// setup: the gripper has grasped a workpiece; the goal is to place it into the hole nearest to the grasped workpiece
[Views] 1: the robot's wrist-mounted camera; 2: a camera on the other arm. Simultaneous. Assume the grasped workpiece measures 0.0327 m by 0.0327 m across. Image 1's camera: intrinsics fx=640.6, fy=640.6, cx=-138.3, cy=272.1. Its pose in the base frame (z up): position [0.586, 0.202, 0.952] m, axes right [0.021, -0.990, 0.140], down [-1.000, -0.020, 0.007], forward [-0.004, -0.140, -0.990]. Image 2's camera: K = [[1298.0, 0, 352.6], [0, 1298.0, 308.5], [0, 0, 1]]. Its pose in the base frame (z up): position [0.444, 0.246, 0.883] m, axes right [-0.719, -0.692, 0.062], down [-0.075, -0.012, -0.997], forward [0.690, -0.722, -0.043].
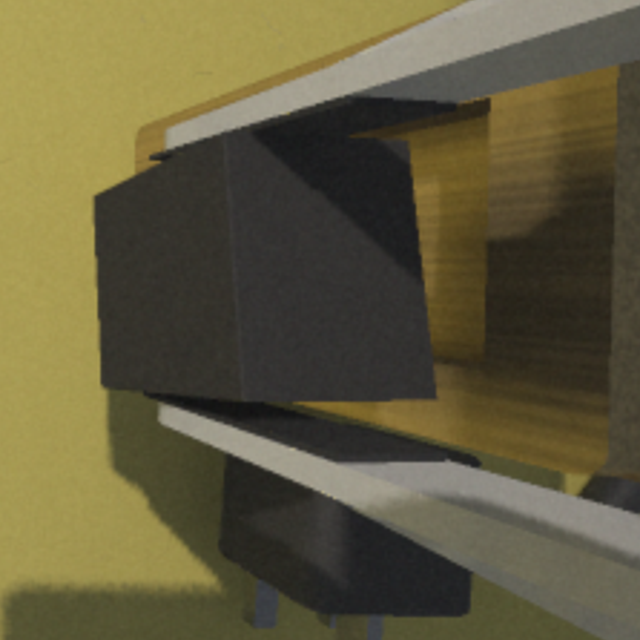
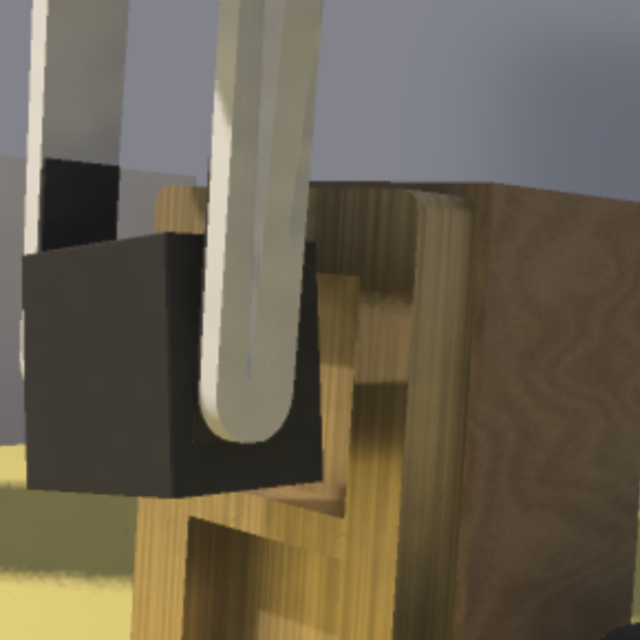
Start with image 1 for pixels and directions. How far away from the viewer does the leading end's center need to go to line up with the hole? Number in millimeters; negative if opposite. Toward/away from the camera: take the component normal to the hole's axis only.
4
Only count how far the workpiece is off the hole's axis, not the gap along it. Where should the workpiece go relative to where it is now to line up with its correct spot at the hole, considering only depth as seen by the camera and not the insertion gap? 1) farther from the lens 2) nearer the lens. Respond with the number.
1
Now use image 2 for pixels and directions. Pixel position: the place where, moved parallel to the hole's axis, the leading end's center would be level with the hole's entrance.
[301, 363]
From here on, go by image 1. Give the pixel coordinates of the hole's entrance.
[362, 239]
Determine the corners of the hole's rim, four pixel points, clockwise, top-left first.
[276, 147], [490, 96], [483, 370], [272, 339]
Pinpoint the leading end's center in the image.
[315, 281]
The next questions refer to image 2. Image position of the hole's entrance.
[269, 384]
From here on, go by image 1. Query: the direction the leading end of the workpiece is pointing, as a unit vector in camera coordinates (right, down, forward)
[0.99, 0.02, 0.14]
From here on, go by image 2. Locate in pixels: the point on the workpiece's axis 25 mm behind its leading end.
[98, 368]
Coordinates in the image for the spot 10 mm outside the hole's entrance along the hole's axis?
[220, 386]
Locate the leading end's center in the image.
[242, 364]
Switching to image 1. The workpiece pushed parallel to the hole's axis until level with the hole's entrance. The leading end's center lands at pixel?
[385, 283]
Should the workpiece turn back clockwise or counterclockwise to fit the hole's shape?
clockwise
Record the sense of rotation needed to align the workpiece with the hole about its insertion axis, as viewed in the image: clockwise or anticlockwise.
clockwise
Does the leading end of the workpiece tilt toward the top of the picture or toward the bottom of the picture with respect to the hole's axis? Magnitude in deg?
0°
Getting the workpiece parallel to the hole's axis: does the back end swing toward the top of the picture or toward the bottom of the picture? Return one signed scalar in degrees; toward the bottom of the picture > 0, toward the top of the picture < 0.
0
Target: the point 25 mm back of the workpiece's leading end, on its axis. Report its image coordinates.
[160, 278]
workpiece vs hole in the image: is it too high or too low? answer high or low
low
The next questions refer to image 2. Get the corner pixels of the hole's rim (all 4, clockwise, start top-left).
[202, 263], [359, 276], [344, 519], [190, 479]
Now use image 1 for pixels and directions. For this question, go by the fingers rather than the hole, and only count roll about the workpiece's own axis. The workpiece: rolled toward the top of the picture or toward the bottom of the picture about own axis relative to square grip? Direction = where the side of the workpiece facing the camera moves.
up
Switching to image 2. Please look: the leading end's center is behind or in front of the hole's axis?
in front
